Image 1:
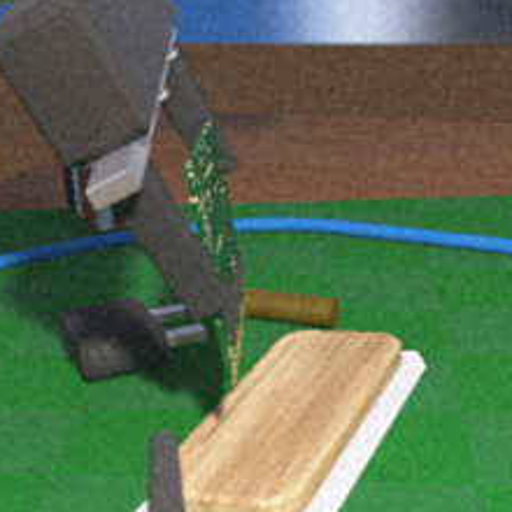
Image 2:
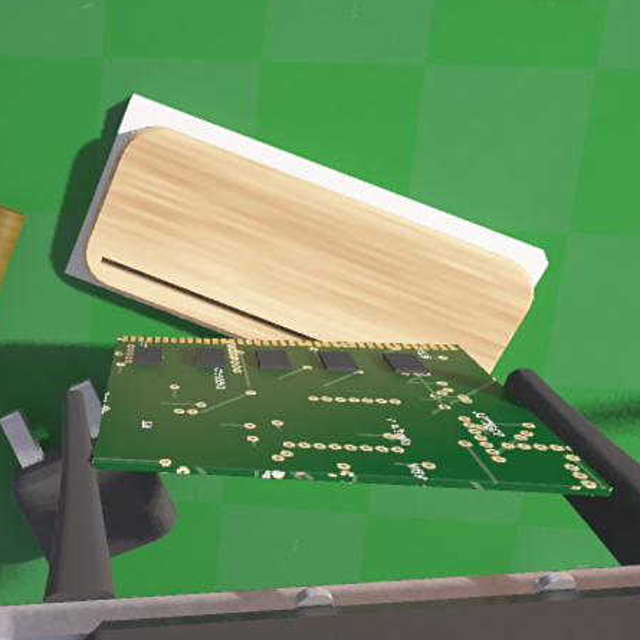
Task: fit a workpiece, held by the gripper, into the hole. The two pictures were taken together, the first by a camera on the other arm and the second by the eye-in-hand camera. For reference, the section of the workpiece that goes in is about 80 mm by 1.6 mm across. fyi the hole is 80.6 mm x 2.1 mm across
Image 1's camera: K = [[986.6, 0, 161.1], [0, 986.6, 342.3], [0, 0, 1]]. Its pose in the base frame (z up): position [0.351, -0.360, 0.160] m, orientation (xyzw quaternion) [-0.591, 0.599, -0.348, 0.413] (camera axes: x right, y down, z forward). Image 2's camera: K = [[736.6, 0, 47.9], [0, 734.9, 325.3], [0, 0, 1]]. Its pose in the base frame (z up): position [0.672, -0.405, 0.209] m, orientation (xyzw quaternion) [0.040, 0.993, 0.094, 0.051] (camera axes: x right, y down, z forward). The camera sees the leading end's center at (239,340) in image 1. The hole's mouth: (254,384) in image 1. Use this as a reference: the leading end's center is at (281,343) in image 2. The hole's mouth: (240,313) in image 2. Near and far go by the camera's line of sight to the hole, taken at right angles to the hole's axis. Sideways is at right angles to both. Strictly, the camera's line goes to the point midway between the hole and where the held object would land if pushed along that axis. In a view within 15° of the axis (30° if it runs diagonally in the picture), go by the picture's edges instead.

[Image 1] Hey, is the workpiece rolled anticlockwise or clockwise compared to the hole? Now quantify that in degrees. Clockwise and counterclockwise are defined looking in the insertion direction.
anticlockwise, 21 degrees
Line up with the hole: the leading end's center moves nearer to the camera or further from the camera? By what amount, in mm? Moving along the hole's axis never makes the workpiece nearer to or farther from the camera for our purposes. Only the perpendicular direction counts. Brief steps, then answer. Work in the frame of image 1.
Image 1: leading end at (239,340), hole at (254,384)
Image 2: leading end at (281,343), hole at (240,313)
Let g be the gap along the axis, d the offset away from image 1's camera, and s the offset to the right in image 1
s ≈ -2.8 mm
In image 1 it looks 14.5 mm out along the axis: 0.91 g + 0.42 d = 14.5
In image 2 it looks 6.2 mm across the axis (right is positive): -0.95 d + 0.32 s = 6.2
Solving: g = 19.4 mm, d = -7.5 mm
Answer: further, 7.5 mm
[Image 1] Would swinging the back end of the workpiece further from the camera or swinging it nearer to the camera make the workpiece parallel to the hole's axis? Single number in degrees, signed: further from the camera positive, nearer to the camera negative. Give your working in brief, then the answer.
If it were straight, the workpiece would be seen about 68° from end-on
It's seen about 69° from end-on
Its back end leans 69 - 68 = 1° further from the camera, so its leading end points nearer to the camera
Answer: -1
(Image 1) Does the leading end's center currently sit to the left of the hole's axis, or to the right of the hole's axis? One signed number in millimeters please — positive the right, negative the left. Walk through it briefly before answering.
Leading end at (239,340), hole at (254,384)
Gap along the axis ≈ 19.5 mm
Pushed straight in, it lands at (247,395)
Its miss has a component of 8.5 px to the left
Scale that way ≈ 3.06 px/mm
Offset = 8.5 / 3.06 = 2.8 mm
Answer: -2.8
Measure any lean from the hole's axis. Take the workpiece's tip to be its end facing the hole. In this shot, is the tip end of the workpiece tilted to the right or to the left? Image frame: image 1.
It's tilted to the right.
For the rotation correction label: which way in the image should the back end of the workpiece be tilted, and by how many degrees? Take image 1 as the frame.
Right, 2°
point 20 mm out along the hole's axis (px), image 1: (246,328)
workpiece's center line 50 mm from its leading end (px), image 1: (209,186)
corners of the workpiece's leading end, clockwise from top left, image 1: (243,300), (247,300), (234,389), (229,390)
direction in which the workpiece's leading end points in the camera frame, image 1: [0.20, 0.92, 0.34]
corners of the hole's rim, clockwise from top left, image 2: (107,258), (377,362), (373,369), (104,265)
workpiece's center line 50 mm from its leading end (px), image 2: (320,436)
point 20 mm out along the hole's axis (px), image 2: (249,335)
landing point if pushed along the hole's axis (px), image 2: (269,320)
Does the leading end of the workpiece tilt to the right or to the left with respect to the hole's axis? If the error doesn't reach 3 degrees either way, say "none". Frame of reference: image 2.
none
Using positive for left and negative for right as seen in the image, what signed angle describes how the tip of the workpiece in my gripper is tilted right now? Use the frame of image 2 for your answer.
-2°
